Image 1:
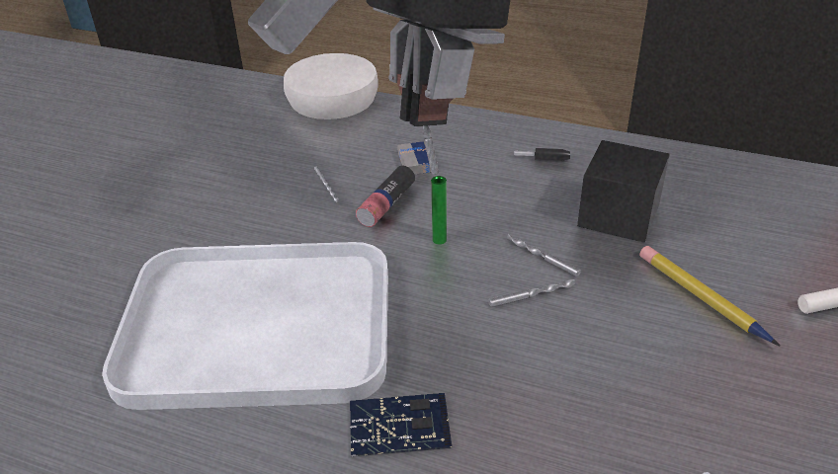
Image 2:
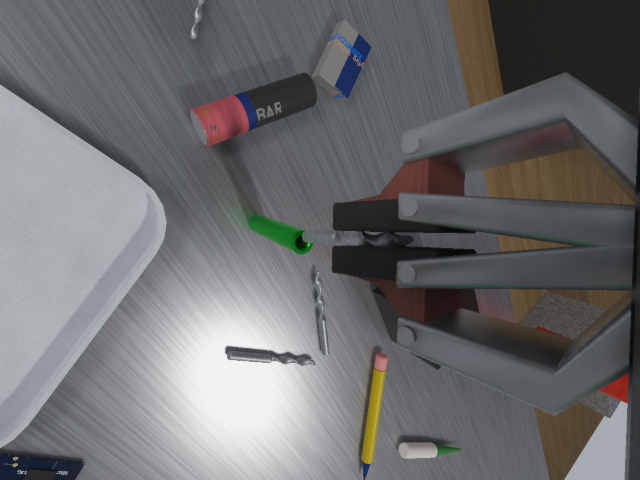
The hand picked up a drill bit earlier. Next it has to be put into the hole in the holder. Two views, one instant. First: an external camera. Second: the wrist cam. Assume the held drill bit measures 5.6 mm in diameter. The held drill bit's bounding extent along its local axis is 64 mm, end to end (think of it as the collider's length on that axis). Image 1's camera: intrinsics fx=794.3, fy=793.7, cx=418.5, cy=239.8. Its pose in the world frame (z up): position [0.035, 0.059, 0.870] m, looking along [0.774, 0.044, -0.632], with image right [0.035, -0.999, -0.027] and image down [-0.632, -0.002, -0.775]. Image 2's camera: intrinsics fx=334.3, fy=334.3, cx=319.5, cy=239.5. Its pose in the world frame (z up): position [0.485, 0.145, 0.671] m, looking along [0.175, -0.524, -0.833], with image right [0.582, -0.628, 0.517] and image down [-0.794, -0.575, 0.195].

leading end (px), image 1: (435, 173)
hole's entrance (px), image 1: (438, 180)
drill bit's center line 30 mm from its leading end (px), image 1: (427, 136)
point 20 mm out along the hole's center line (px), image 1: (438, 156)
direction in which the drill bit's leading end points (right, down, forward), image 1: [0.20, 0.81, 0.55]
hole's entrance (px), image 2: (302, 242)
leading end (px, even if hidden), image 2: (307, 236)
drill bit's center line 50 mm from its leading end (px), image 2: (375, 239)
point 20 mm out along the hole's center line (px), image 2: (326, 252)
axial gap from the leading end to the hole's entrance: 0.44 cm
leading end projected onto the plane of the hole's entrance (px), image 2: (302, 234)
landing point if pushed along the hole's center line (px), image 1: (435, 178)

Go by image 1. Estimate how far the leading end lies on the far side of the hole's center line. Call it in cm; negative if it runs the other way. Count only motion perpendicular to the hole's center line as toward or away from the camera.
0.27

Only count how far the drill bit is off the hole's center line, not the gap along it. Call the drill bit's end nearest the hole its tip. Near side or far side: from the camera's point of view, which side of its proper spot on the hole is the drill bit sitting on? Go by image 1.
Far side

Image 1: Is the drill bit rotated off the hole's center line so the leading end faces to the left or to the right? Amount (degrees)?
right, 10°

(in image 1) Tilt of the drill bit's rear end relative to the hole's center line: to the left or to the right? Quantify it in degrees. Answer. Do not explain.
left, 10°

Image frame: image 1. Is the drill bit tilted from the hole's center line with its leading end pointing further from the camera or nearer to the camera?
nearer

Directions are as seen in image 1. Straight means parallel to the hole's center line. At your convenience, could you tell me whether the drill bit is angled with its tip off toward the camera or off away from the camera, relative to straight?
Toward

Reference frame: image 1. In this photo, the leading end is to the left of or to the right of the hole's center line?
left

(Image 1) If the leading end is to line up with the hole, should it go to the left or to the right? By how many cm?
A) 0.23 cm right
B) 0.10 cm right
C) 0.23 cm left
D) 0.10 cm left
A
